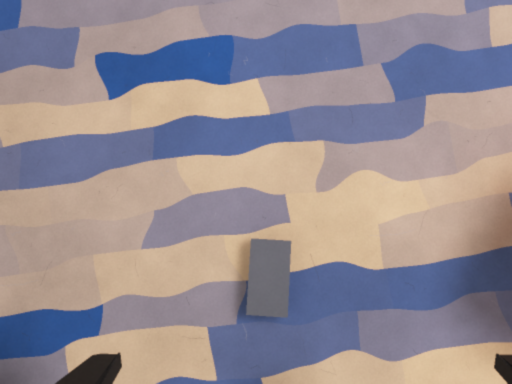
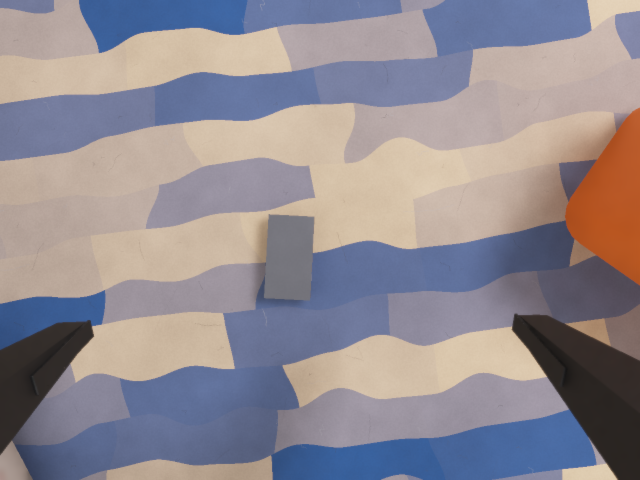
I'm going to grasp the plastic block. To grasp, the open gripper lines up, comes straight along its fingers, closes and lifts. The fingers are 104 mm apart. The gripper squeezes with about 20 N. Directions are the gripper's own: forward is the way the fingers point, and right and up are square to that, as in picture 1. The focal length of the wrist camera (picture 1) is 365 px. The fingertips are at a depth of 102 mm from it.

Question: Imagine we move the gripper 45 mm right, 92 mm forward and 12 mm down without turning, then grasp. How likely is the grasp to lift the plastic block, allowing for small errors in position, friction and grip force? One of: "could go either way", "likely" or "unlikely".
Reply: unlikely

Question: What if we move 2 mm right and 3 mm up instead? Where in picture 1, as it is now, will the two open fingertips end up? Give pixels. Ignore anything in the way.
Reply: (127, 349) and (503, 349)

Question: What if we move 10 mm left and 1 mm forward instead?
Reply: (90, 357) and (457, 358)
